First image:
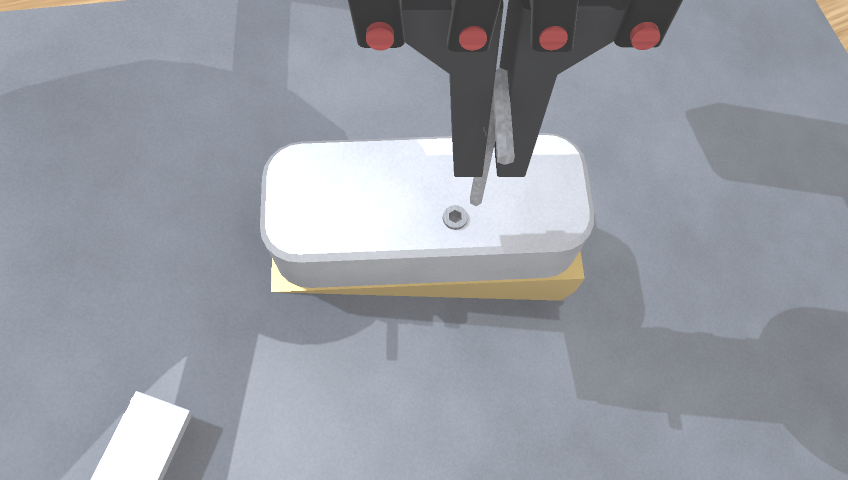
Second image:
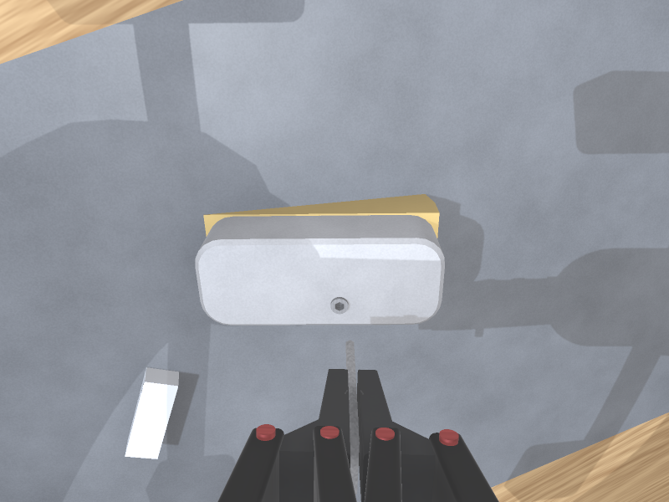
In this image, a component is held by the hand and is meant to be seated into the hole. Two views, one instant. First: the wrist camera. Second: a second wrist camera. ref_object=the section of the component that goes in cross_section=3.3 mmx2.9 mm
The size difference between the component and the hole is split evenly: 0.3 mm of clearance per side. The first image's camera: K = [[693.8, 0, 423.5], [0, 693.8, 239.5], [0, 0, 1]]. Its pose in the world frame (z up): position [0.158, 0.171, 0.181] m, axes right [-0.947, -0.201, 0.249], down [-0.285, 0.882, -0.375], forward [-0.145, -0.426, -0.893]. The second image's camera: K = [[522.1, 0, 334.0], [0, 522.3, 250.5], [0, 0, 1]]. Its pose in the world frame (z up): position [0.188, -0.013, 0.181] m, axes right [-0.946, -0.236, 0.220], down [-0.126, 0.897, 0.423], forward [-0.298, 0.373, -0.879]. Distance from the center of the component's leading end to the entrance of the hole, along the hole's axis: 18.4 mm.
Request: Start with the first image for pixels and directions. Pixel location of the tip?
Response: (475, 200)
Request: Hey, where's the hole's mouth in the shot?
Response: (455, 216)
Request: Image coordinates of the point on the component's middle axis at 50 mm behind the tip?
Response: (500, 77)
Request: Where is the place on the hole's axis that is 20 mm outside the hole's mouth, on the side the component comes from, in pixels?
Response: (459, 184)
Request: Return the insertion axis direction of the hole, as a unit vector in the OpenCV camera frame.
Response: [-0.02, 0.38, 0.93]
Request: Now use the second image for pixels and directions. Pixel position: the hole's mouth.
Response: (339, 306)
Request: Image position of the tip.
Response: (349, 343)
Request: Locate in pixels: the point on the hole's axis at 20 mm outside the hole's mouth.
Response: (339, 336)
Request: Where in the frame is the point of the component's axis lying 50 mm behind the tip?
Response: (354, 448)
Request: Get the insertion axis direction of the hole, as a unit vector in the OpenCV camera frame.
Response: [0.02, -0.44, 0.90]
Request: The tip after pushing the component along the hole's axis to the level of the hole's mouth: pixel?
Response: (349, 315)
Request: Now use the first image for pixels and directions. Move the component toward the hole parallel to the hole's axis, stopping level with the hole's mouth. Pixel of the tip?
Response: (469, 229)
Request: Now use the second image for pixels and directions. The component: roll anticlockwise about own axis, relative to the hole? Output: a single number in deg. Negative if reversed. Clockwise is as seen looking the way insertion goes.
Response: -2
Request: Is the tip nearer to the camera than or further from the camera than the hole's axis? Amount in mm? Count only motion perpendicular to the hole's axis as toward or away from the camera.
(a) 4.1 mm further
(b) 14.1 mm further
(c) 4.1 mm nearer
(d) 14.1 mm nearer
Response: a
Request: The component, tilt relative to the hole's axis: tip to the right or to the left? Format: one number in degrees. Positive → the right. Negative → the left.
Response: -1
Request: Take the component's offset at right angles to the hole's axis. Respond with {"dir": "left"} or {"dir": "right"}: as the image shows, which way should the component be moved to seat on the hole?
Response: {"dir": "left"}
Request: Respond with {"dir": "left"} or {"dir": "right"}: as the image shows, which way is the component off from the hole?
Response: {"dir": "right"}
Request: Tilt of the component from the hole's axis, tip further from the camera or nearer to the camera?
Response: Further
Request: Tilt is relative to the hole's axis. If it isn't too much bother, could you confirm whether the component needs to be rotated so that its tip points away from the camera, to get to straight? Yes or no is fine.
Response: No
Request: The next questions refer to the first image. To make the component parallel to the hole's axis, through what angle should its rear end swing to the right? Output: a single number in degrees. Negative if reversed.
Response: 0
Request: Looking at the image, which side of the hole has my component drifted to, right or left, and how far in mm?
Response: Right, 4.6 mm
